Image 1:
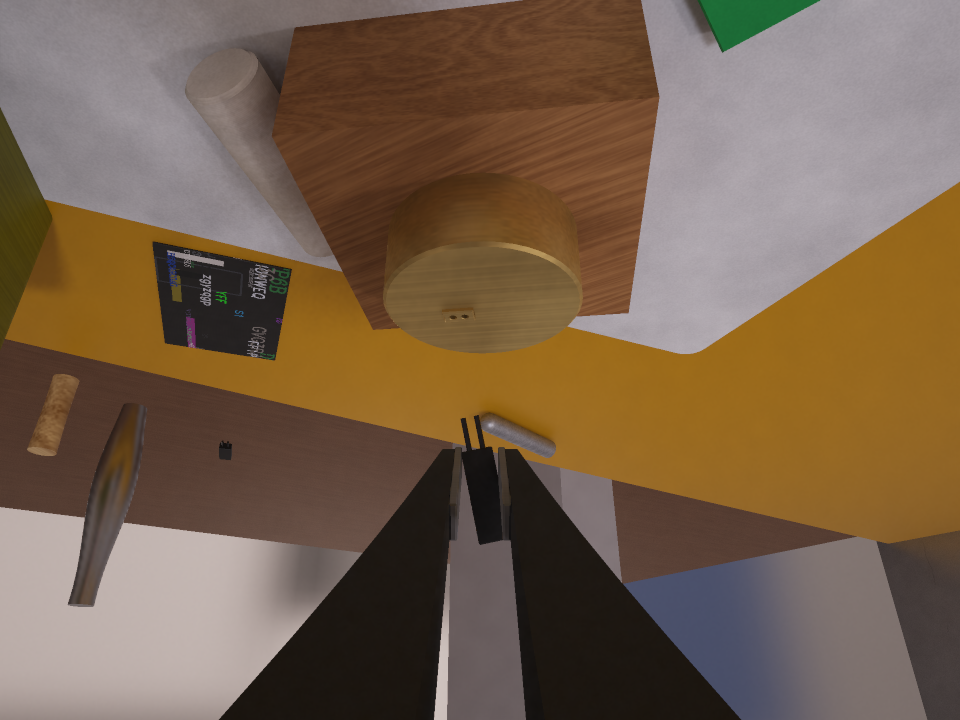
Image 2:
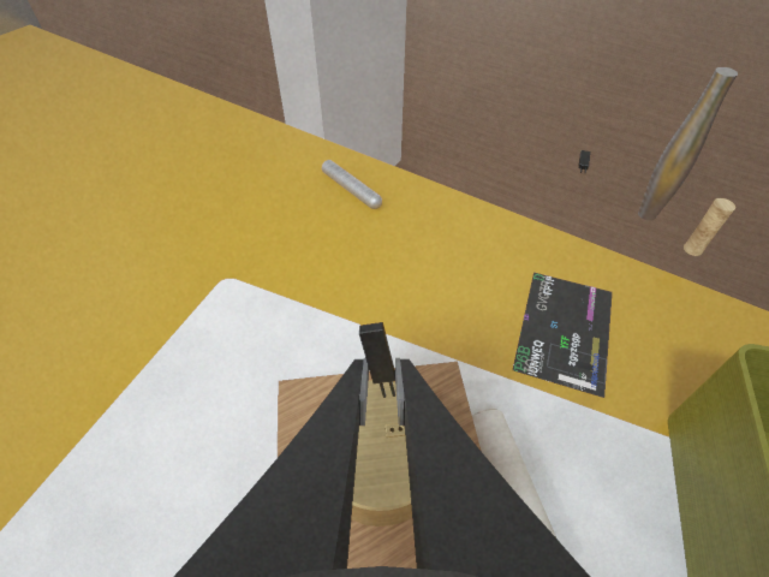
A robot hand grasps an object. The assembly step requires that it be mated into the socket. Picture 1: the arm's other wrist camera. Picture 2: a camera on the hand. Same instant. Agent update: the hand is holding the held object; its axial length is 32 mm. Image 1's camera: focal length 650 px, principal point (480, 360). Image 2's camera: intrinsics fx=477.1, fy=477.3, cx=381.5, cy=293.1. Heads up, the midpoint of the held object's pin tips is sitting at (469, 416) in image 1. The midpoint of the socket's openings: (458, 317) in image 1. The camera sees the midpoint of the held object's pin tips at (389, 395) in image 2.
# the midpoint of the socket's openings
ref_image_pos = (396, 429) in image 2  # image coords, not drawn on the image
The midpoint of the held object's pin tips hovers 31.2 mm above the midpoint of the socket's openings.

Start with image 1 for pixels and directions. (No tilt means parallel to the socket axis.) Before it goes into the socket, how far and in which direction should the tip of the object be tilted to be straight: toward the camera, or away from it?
17° away from the camera
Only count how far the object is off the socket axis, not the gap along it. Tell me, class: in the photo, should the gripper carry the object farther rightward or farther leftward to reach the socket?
It should carry it farther leftward.
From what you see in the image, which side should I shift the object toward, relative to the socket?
The left
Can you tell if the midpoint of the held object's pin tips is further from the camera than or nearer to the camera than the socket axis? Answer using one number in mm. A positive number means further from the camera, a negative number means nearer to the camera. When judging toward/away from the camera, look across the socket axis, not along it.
-1.2
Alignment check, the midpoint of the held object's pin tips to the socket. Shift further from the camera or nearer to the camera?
Further
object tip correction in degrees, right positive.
12
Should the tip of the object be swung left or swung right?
It should be swung right.
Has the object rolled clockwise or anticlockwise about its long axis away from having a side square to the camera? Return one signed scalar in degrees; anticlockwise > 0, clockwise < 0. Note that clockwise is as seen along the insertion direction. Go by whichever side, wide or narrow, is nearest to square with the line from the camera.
-2
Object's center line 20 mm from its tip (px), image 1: (485, 493)
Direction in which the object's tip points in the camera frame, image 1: [-0.20, -0.96, 0.19]
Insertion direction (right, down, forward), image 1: [0.00, -0.88, 0.47]
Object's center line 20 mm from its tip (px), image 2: (378, 354)
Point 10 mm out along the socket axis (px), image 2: (397, 418)
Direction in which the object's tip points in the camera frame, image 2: [0.20, 0.82, 0.53]
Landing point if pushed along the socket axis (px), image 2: (388, 431)
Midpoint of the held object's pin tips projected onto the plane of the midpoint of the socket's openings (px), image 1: (470, 315)
